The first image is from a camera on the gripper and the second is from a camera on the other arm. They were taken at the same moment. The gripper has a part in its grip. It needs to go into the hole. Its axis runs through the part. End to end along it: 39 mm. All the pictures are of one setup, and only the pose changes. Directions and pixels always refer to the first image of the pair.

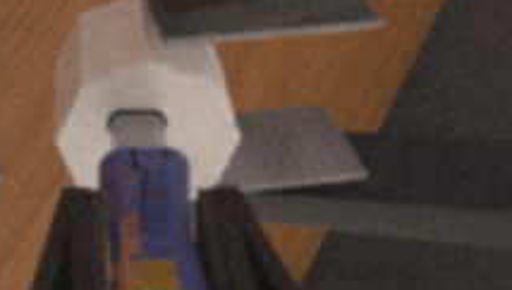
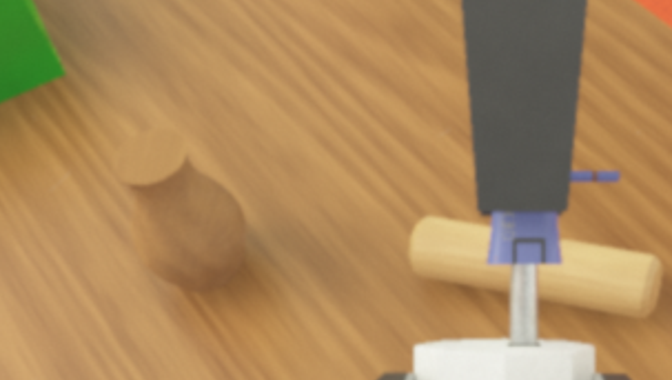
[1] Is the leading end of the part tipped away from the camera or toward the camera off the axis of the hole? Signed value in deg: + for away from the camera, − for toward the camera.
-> 0

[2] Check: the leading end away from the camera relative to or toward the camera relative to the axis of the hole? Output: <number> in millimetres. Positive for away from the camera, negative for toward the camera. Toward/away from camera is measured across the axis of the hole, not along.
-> 0.0

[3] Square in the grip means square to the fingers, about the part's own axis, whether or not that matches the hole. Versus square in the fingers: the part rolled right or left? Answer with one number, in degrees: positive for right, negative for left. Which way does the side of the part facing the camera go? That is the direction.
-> 0

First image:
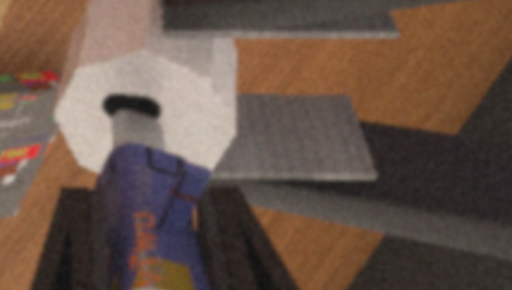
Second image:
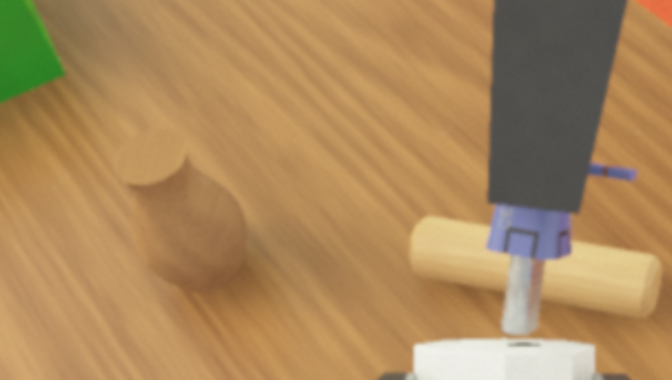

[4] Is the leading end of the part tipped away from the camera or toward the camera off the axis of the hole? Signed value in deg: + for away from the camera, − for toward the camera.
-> +7

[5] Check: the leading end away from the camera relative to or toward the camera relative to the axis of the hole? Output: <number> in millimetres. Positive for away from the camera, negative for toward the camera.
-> +0.7

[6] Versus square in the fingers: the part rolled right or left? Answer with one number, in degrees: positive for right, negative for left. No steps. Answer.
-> +20

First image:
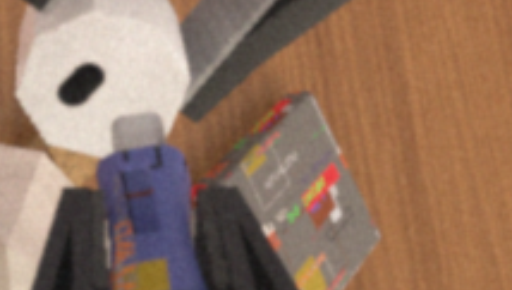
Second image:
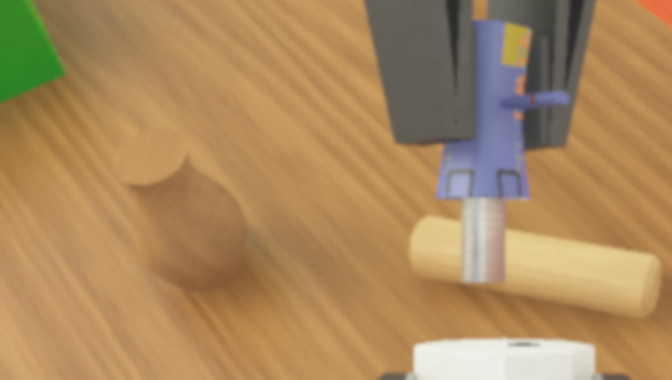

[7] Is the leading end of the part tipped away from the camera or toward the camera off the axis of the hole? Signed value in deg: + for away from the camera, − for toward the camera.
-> 0

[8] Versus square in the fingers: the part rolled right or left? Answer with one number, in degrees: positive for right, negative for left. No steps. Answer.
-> -11
